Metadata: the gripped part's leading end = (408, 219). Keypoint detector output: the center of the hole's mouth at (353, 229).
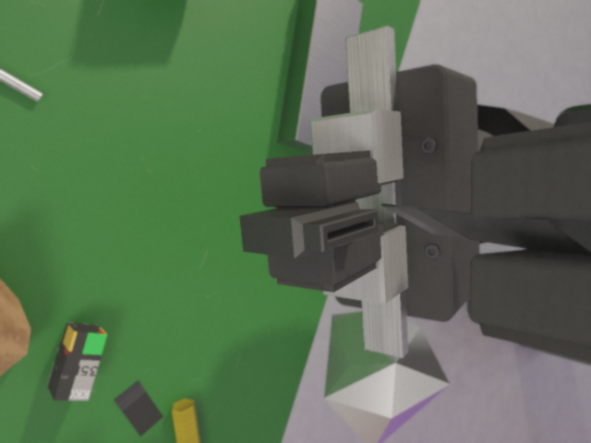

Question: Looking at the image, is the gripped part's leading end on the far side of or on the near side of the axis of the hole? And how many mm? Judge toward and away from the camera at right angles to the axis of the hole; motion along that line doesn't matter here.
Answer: far side, 5.3 mm

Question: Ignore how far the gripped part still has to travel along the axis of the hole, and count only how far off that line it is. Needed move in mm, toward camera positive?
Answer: 5.3 mm

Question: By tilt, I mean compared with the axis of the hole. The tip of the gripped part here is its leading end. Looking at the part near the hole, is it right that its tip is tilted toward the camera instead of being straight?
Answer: No

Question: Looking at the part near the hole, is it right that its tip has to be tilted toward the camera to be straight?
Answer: Yes

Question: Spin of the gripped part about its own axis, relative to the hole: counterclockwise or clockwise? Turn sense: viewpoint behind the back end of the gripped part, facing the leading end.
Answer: clockwise

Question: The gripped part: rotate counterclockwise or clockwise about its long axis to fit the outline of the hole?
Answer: counterclockwise

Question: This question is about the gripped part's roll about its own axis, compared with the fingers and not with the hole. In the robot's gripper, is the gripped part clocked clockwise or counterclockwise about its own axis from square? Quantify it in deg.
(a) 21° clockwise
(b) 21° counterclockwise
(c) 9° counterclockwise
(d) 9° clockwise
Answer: a

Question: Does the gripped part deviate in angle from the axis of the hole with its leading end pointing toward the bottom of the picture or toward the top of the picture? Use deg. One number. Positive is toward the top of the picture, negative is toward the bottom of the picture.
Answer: 5

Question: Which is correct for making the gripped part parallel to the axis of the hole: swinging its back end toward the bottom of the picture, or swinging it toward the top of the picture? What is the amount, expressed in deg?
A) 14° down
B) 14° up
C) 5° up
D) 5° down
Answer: C

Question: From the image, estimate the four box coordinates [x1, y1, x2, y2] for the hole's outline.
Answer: [328, 219, 374, 240]

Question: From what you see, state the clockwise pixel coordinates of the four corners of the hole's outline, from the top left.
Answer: (328, 233), (374, 219), (374, 225), (328, 240)

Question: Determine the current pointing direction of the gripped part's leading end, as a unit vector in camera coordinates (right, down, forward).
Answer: [-0.50, -0.11, 0.86]

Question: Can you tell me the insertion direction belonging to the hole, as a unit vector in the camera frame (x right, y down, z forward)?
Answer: [-0.74, -0.04, 0.67]

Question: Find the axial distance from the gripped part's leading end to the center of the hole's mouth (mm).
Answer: 10.6 mm

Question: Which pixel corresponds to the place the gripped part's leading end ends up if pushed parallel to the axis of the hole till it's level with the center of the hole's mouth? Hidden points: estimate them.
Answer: (366, 217)

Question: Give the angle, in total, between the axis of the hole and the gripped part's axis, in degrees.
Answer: 18°
